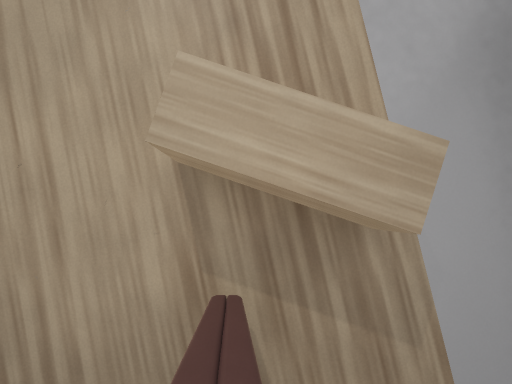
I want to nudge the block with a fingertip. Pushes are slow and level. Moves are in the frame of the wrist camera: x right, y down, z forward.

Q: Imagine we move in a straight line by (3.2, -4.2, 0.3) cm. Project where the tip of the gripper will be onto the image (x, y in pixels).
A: (320, 179)

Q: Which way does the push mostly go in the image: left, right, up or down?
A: up

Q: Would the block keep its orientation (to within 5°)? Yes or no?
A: No
